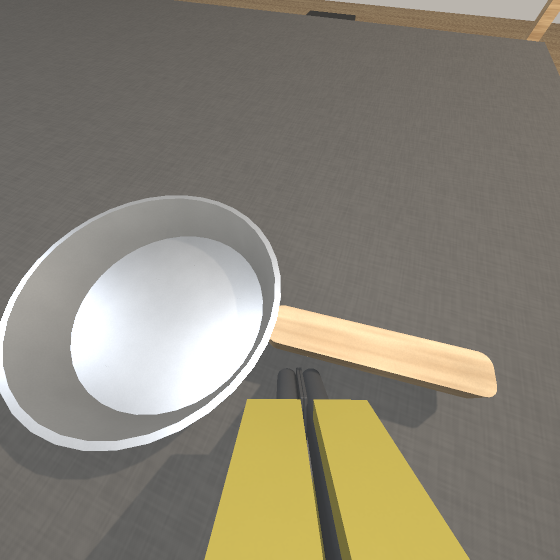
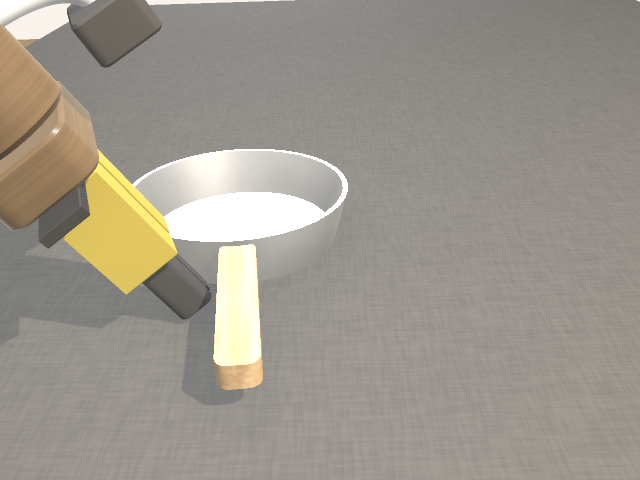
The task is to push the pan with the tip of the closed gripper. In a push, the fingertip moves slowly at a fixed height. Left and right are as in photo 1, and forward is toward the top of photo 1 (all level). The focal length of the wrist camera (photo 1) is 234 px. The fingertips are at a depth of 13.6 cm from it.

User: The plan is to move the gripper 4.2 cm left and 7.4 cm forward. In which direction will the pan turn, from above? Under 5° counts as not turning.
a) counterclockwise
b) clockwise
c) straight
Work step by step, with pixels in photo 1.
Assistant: The push goes from (298, 386) to (236, 276).
In photo 1, it goes mostly up.
The center of mass is at (177, 307).
The push's line passes right of the center of mass.
Pushing up, right of the center of mass, turns it counterclockwise.
Answer: a

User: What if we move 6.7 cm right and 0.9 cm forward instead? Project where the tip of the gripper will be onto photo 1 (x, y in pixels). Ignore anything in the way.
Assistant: (410, 369)

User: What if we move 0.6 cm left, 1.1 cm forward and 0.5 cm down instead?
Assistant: (287, 367)
